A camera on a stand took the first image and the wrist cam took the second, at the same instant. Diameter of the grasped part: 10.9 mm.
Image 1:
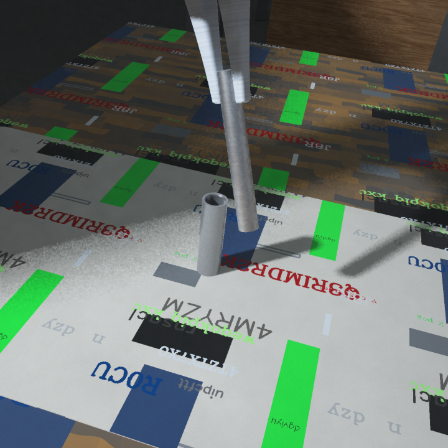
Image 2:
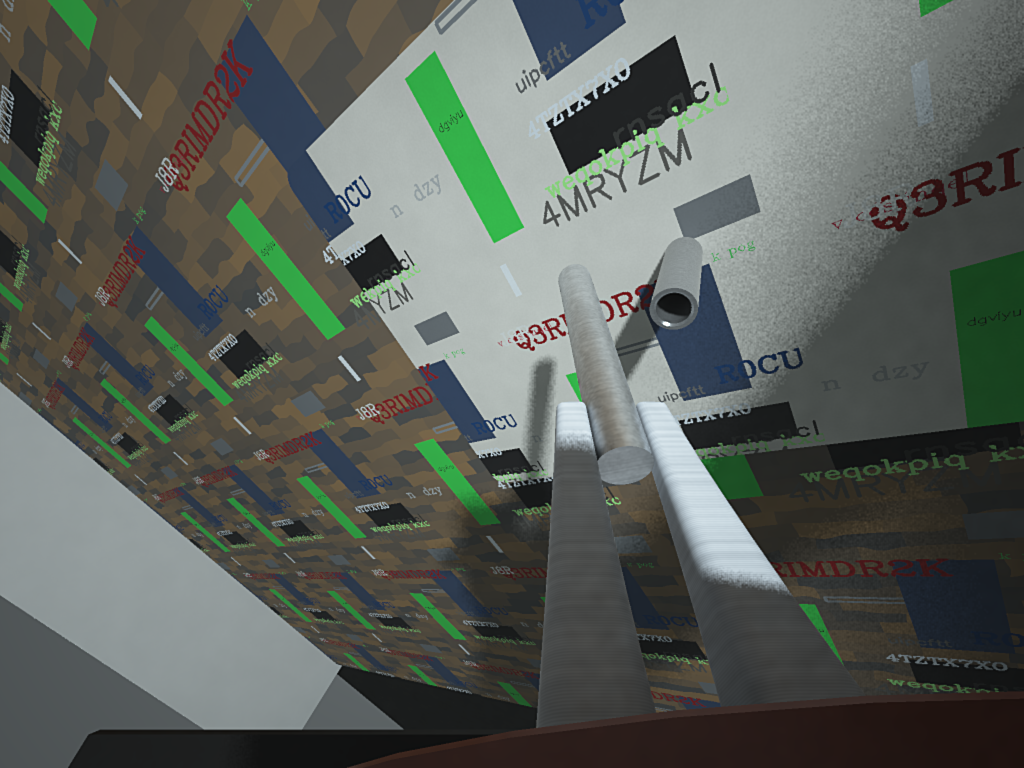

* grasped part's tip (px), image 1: (248, 228)
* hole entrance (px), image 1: (215, 199)
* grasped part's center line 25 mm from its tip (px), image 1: (242, 183)
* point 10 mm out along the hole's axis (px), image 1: (216, 184)
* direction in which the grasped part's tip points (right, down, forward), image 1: [0.14, 0.93, 0.33]
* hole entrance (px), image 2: (673, 309)
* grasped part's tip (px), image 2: (574, 279)
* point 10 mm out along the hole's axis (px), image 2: (670, 323)
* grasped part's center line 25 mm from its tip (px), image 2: (584, 316)
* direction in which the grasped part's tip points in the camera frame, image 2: [0.00, -0.62, 0.78]
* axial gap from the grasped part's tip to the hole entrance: 0.0021 m
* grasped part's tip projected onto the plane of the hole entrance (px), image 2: (575, 277)
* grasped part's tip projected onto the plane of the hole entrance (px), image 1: (248, 231)
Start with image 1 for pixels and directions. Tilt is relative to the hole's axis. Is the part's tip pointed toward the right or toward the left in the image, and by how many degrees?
Toward the right, 15°
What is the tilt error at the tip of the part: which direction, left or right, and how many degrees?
Right, 15°
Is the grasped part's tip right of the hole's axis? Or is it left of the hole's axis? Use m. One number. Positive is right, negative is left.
0.0205
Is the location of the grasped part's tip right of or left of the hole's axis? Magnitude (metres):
0.0205 m right
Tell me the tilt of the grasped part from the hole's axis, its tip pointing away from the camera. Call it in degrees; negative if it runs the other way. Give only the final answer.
-16
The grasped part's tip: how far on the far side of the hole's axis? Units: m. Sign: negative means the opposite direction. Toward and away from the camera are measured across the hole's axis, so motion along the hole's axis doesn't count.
-0.0270
